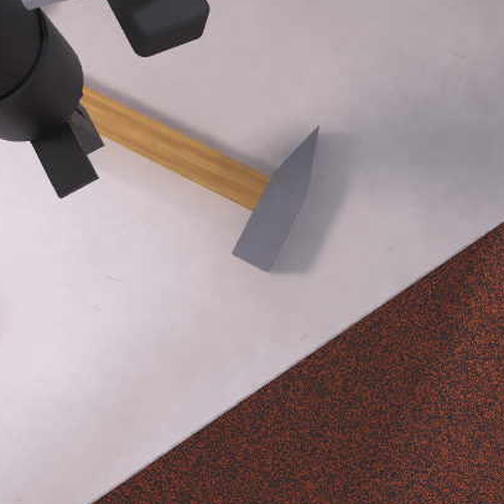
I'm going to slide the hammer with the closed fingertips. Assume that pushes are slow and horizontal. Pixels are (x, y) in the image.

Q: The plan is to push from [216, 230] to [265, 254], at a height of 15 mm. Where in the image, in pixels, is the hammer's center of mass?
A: [264, 200]

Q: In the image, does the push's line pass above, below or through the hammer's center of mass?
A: Below it

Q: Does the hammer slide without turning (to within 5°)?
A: No.
